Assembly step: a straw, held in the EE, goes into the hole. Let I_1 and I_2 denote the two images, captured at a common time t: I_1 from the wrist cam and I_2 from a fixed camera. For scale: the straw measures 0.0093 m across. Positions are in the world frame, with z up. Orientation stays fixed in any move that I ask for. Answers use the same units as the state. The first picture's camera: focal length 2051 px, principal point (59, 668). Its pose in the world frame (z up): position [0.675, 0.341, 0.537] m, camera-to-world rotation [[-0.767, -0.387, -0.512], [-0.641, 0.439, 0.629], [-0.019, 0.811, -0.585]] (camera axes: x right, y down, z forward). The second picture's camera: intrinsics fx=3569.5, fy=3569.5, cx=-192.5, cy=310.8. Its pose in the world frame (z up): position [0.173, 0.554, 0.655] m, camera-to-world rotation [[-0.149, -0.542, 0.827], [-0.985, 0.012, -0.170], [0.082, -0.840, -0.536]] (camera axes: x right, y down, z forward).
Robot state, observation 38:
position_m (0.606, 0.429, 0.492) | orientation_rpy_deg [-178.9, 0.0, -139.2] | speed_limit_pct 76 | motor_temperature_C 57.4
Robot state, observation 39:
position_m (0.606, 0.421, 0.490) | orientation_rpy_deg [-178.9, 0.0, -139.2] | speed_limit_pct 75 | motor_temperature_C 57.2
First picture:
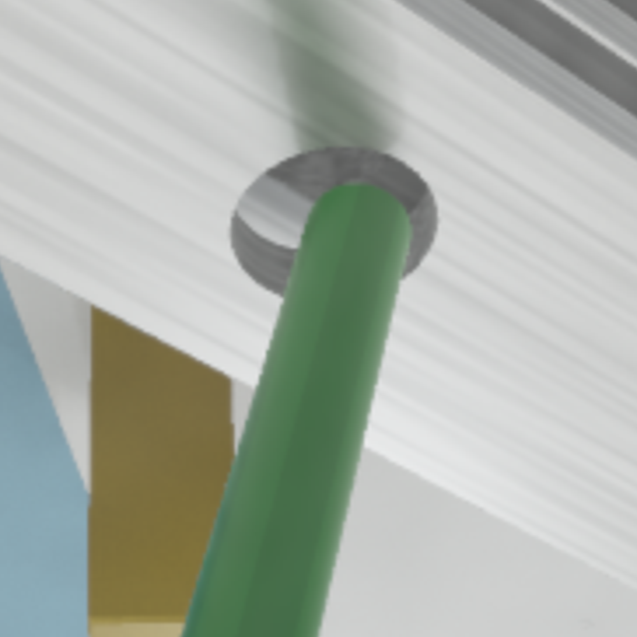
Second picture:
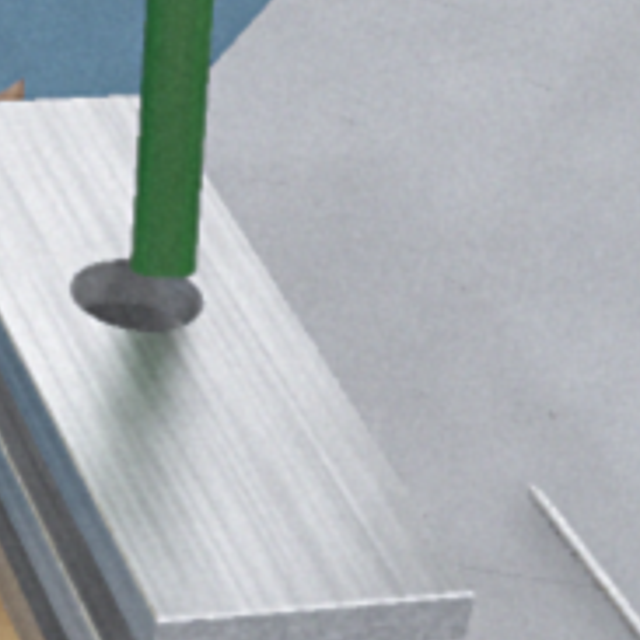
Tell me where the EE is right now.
(0.606, 0.421, 0.490)
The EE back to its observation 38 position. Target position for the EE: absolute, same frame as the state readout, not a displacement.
(0.606, 0.429, 0.492)
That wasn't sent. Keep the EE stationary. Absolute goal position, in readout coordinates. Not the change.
(0.606, 0.421, 0.490)
